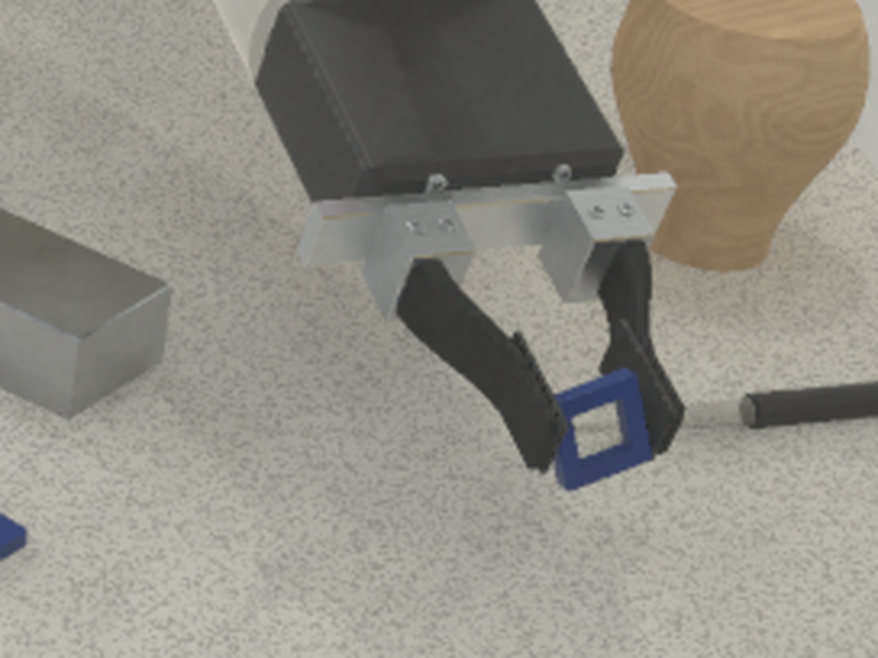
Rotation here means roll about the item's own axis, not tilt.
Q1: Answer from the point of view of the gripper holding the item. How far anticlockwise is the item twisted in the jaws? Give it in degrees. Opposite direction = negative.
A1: -15
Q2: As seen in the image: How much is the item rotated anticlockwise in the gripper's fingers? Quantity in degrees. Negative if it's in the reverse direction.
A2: 15
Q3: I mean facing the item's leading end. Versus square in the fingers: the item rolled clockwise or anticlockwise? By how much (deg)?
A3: 15 degrees anticlockwise
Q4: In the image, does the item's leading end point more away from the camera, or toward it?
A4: toward
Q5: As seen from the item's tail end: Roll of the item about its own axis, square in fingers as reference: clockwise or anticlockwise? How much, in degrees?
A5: 15 degrees clockwise
